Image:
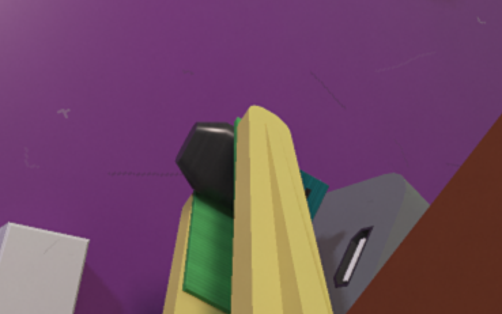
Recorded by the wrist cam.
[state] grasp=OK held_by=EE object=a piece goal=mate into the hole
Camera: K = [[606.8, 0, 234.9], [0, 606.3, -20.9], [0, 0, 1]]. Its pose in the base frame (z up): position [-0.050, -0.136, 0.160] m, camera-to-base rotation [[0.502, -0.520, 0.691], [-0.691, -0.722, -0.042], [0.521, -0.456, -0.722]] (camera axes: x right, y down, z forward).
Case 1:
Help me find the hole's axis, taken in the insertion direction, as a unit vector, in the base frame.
[0.00, -1.00, 0.00]

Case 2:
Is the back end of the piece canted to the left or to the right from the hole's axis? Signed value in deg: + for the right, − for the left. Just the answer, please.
-16

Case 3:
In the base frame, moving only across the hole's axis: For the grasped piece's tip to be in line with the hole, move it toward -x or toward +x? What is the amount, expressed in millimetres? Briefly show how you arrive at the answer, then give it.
Move to the right ≈ -0.8 mm, along [0.83, 0.00, 0.55]
Move further from the camera ≈ -4.7 mm, along [0.55, 0.00, -0.83]
x: -0.8 × 0.83 + -4.7 × 0.55 = -3.2 mm
So: 3.2 mm -x

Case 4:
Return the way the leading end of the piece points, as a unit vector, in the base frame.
[0.25, -0.96, 0.12]

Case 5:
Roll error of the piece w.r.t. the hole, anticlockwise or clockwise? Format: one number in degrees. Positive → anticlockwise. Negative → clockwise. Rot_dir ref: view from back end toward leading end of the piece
-30

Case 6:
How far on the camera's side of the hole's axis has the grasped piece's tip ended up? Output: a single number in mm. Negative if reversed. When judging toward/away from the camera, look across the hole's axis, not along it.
-4.7

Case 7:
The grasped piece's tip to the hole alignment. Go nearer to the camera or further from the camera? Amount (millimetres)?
4.7 mm nearer

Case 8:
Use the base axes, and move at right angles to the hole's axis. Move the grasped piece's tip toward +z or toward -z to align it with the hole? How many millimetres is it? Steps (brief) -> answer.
Move to the right ≈ -0.8 mm, along [0.83, 0.00, 0.55]
Move further from the camera ≈ -4.7 mm, along [0.55, 0.00, -0.83]
z: -0.8 × 0.55 + -4.7 × -0.83 = 3.5 mm
So: 3.5 mm +z

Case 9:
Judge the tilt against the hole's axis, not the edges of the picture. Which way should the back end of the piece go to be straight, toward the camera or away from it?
Away from the camera, by 2°.

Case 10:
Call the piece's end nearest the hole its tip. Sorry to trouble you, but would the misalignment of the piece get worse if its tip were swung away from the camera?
Yes

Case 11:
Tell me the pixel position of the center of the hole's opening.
(351, 256)

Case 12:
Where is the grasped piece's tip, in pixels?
(313, 211)

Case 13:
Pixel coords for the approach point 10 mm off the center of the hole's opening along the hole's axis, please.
(321, 225)

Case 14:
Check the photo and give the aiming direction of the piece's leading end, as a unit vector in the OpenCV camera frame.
[0.85, 0.51, 0.12]

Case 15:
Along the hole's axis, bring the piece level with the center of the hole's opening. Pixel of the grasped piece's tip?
(347, 246)

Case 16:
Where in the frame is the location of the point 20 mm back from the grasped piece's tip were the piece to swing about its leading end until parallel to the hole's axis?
(253, 150)
